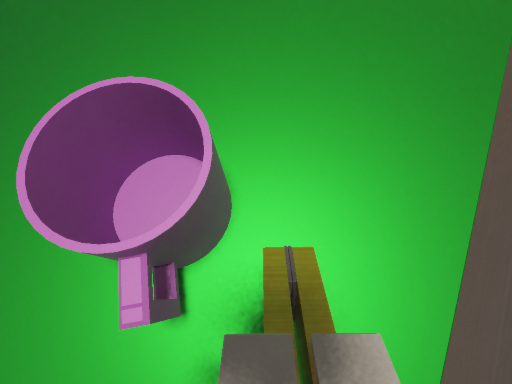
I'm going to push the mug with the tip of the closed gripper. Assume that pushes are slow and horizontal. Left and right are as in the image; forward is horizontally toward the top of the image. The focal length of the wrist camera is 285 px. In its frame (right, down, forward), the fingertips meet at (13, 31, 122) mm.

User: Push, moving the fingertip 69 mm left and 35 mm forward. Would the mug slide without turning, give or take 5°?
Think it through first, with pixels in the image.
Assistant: The push goes from (287, 264) to (139, 188).
In the image, it goes mostly left.
The center of mass is at (154, 200). Projected to the push's height, it's at (134, 183).
The push's line passes through the center of mass.
Pushing left, through the center of mass, slides it with almost no turn.
Answer: Yes

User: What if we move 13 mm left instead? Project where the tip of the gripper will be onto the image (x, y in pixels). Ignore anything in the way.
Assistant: (255, 264)

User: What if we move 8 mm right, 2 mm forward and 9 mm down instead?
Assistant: (301, 262)

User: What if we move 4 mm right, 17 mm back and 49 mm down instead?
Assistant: (289, 302)

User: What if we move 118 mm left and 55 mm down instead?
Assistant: (90, 273)

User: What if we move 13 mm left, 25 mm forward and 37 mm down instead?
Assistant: (258, 225)

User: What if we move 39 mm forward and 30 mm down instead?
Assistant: (280, 198)

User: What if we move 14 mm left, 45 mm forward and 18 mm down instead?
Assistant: (255, 182)
